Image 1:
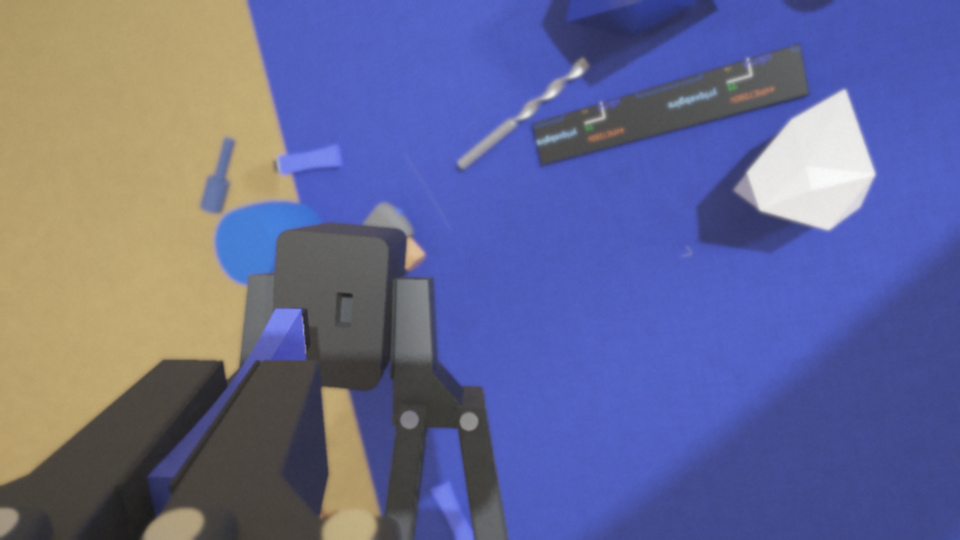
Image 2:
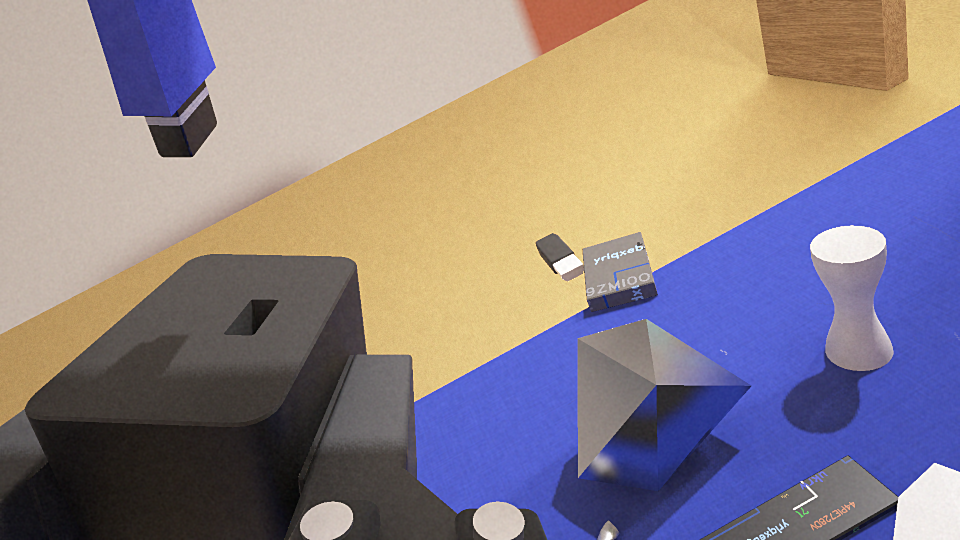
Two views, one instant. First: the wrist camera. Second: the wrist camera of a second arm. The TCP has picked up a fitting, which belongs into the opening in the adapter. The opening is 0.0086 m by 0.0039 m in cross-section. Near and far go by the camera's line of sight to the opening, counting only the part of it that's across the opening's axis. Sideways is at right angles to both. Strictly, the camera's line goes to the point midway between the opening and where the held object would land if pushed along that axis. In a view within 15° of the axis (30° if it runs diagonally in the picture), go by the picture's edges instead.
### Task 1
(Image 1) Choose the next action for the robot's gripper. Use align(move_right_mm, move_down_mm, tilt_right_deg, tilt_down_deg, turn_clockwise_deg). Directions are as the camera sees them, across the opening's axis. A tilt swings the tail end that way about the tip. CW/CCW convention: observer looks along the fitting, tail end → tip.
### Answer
align(3.3, 1.5, -1, -13, 4)
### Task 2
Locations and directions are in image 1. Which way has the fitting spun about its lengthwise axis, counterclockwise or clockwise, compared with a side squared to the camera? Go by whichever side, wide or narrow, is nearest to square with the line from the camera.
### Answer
counterclockwise
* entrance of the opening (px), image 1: (343, 310)
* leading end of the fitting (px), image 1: (300, 326)
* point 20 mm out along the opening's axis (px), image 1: (320, 330)
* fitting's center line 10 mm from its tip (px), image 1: (285, 350)
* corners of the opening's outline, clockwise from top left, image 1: (336, 292), (352, 293), (350, 328), (334, 327)
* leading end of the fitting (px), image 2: (190, 140)
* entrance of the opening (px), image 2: (252, 316)
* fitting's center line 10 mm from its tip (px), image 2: (160, 51)
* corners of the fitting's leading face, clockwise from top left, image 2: (188, 124), (217, 124), (192, 157), (160, 157)
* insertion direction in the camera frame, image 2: [0.01, 0.89, 0.45]
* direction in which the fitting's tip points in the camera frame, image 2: [-0.02, 0.77, 0.64]
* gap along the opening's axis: 22.7 mm
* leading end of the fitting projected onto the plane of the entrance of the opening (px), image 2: (230, 311)
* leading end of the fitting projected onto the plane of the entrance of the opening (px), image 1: (329, 304)
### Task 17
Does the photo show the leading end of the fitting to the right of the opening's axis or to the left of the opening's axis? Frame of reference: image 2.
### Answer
left
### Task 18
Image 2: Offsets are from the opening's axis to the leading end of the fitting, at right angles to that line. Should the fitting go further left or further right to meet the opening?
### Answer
right
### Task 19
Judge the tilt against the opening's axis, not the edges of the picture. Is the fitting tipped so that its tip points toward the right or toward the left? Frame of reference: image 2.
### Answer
Its tip points toward the right.
